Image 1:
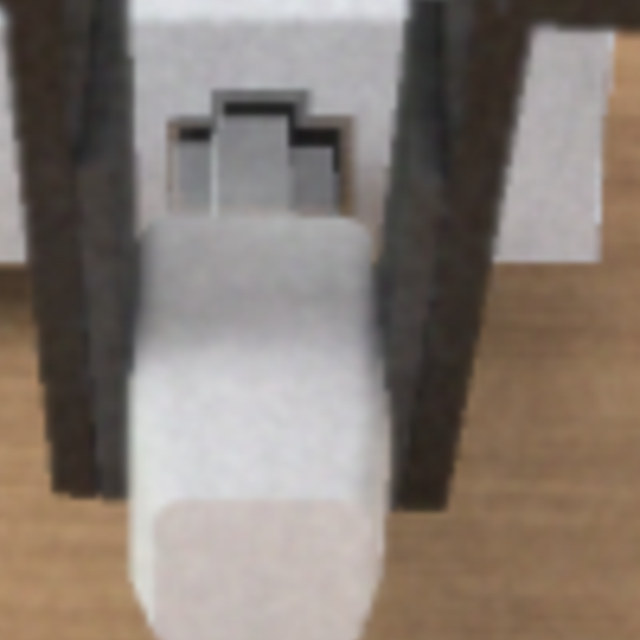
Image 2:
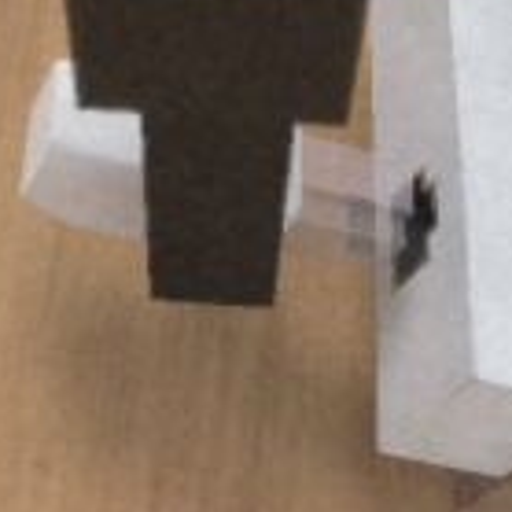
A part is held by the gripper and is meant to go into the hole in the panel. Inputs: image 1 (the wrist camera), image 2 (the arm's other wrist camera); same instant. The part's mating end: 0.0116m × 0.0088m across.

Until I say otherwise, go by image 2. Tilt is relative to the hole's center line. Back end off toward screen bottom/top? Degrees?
Toward screen bottom, 2°
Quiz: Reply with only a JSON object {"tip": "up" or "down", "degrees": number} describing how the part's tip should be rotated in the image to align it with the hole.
{"tip": "down", "degrees": 2}
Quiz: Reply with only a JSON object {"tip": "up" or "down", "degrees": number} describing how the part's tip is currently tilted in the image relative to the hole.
{"tip": "up", "degrees": 2}
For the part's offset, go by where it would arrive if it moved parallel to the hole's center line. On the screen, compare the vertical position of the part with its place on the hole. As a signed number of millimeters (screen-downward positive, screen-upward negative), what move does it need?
+0.8 mm
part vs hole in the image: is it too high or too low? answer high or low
high
